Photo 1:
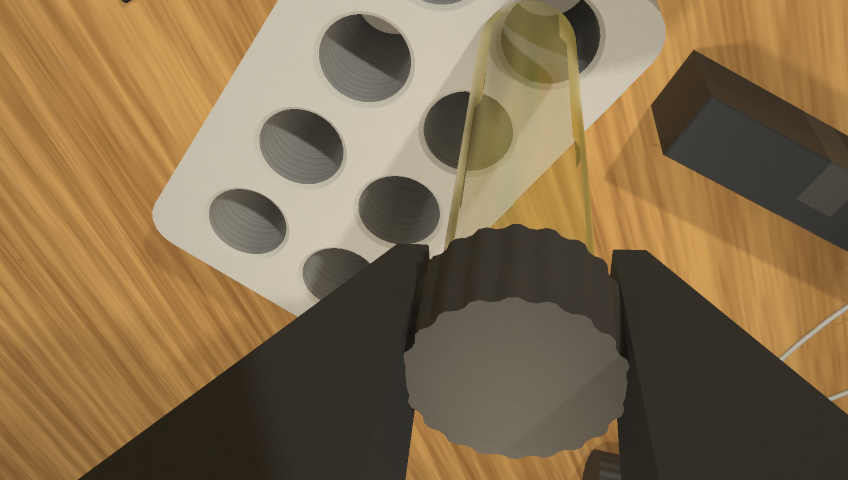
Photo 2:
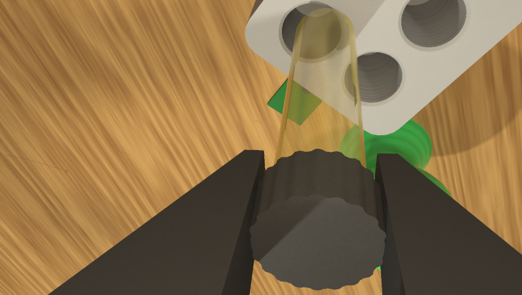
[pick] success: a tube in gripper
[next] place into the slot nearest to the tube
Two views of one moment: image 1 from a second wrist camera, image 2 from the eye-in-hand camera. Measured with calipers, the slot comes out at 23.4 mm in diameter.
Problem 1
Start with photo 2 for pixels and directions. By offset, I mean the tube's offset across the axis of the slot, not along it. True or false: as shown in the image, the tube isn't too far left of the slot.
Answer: True
